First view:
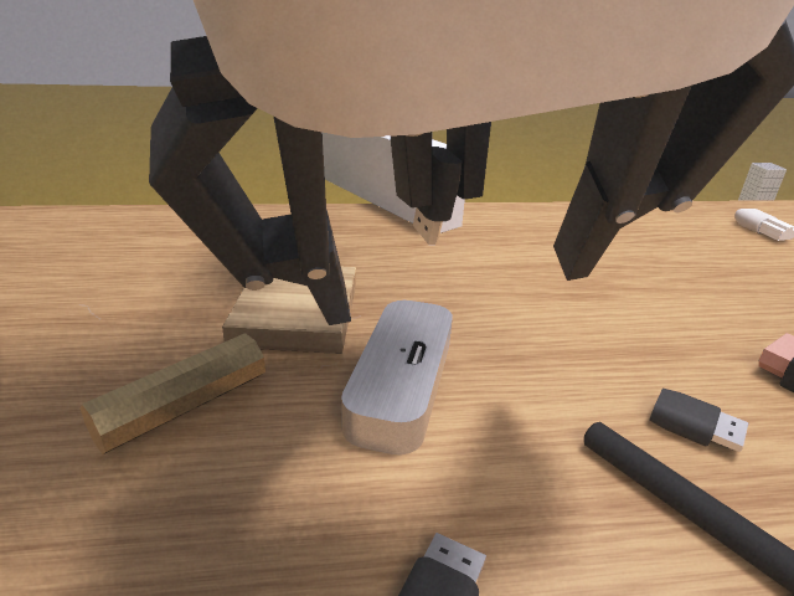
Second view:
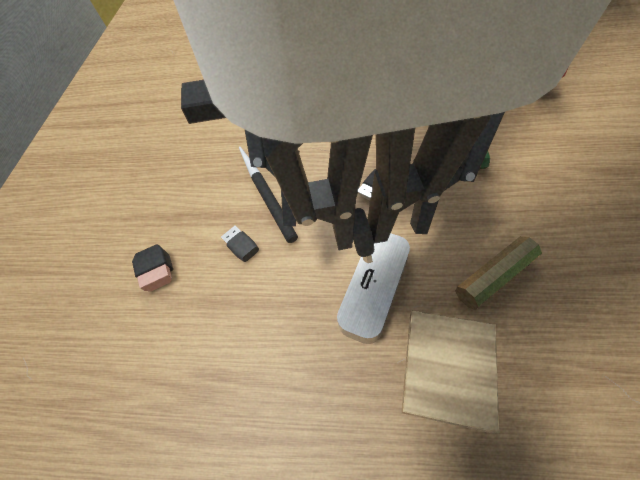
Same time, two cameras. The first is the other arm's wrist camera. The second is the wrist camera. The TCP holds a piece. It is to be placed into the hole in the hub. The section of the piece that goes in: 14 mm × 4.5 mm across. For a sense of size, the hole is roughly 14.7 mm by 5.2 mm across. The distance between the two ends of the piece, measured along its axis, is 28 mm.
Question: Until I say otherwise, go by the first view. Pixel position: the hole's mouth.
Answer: (417, 352)
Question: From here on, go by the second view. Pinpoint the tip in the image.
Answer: (365, 252)
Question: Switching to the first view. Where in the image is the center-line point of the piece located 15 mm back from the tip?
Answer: (435, 194)
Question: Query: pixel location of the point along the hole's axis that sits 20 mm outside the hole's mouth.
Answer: (420, 306)
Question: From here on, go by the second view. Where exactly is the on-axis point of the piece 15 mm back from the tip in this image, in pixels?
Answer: (362, 236)
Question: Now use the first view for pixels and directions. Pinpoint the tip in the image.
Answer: (426, 235)
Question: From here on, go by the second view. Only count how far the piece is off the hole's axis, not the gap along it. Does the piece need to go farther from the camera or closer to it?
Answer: Farther from the camera, by 5.2 mm.
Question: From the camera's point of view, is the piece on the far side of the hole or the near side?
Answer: The near side
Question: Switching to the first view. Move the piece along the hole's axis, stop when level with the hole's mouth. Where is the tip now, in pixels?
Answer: (418, 344)
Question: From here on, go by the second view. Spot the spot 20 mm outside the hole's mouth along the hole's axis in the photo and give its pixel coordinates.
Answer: (367, 264)
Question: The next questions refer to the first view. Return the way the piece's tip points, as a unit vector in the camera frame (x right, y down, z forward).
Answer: [-0.16, 0.84, 0.53]
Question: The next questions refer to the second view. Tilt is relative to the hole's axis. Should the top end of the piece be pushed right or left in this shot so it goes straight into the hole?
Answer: Right.
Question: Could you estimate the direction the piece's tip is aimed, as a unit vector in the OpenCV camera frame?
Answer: [0.22, 0.55, 0.81]
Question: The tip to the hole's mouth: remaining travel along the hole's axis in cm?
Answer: 4.51 cm
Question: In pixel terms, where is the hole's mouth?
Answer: (367, 278)
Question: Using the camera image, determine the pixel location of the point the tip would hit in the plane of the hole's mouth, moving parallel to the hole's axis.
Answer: (365, 285)
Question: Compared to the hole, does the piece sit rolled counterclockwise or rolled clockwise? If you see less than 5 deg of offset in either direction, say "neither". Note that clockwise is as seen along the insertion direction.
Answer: counterclockwise
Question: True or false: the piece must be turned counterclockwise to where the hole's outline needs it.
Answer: False
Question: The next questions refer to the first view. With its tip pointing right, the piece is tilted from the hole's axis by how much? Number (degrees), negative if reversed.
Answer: -7
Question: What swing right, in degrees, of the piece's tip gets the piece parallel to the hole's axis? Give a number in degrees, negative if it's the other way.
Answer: +7
